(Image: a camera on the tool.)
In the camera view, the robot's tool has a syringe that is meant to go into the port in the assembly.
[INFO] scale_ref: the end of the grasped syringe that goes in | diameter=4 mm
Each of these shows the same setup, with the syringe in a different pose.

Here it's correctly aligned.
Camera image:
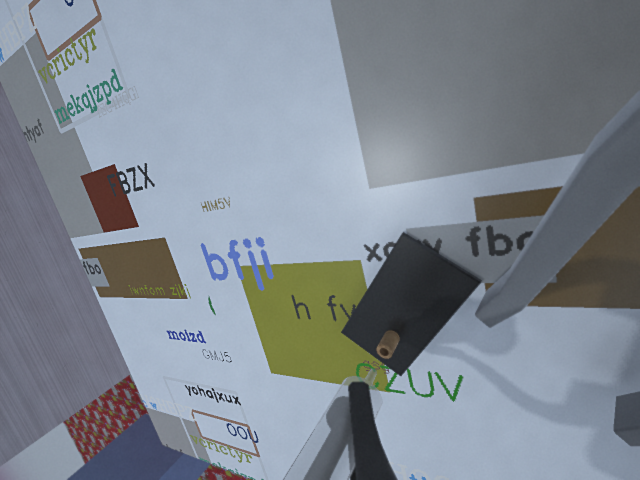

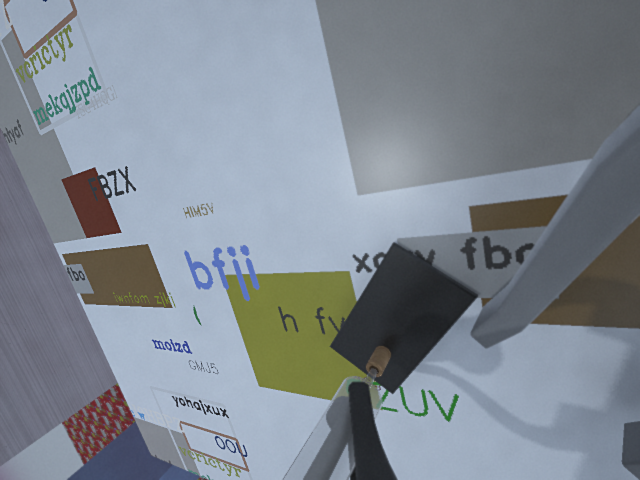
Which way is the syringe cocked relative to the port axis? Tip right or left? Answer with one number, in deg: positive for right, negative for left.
0

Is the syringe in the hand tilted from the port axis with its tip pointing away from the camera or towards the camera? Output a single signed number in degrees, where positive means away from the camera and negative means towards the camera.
0
